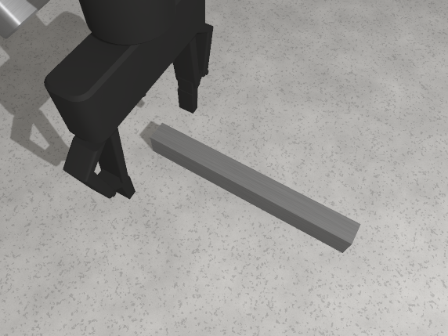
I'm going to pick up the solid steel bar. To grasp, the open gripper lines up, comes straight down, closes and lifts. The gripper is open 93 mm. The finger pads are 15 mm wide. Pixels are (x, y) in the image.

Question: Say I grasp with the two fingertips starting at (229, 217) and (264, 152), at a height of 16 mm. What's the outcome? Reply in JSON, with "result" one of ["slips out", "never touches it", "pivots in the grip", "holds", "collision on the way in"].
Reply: {"result": "holds"}
